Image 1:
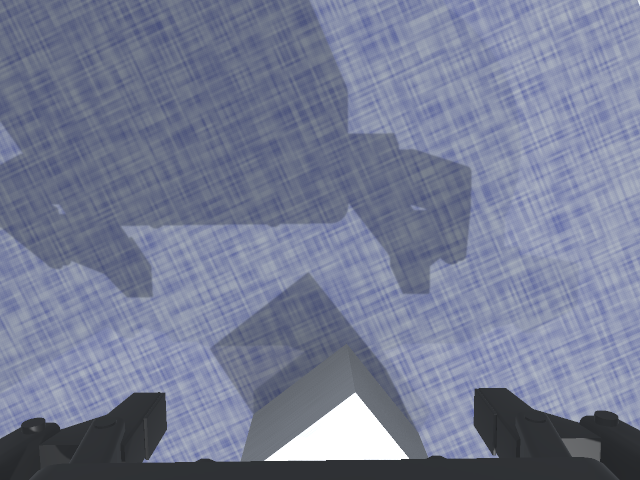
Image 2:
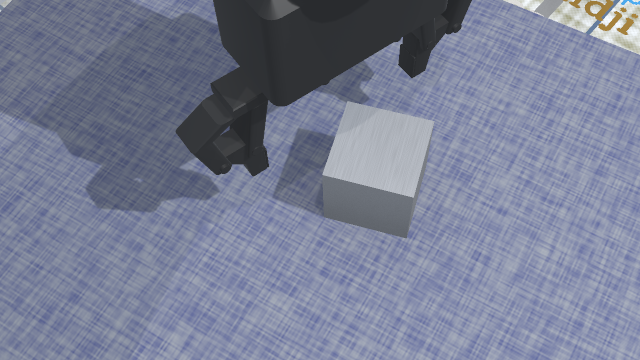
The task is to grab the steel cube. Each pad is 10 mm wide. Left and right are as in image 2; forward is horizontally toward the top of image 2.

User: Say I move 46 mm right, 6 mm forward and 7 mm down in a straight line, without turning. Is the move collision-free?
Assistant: No.
